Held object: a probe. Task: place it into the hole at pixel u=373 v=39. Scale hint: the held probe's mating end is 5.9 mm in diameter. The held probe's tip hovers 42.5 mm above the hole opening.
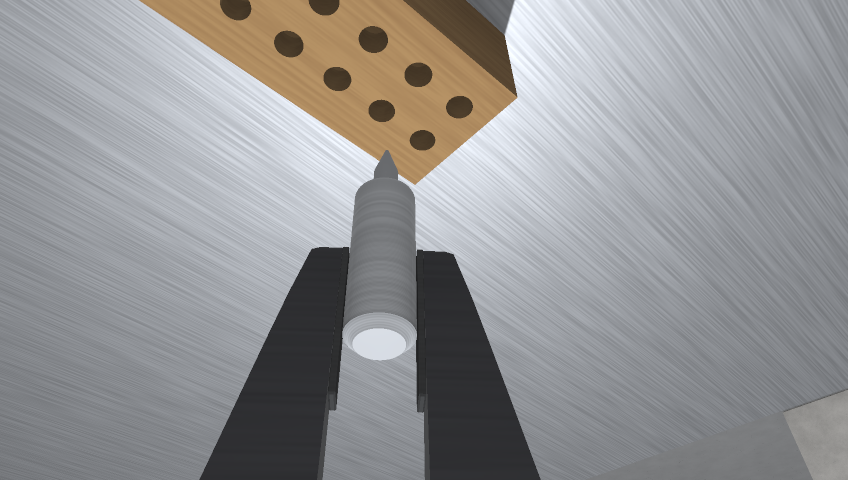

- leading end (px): (387, 151)
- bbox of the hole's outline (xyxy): [358, 26, 388, 53]
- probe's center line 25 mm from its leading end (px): (384, 218)
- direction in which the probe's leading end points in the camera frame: [-0.01, -0.69, 0.72]
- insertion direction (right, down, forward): [-0.01, -0.71, 0.70]
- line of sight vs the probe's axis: 36.6 degrees
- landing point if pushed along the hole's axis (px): (391, 63)

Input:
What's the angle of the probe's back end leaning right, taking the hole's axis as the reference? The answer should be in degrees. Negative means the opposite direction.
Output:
0.3

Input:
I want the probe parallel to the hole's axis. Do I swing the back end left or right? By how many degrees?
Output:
0.3 degrees left

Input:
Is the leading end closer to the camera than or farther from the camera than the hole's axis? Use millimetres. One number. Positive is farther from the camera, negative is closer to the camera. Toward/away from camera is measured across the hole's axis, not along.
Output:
7.1

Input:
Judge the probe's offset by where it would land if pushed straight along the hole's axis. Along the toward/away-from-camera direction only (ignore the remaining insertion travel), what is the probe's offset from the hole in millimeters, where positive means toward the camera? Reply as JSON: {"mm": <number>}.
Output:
{"mm": -7.1}

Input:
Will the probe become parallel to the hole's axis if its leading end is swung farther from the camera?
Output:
no

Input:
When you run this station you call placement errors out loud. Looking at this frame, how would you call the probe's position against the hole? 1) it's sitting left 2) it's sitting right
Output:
2

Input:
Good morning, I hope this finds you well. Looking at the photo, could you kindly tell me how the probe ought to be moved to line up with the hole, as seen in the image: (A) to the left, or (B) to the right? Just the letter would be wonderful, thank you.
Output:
A
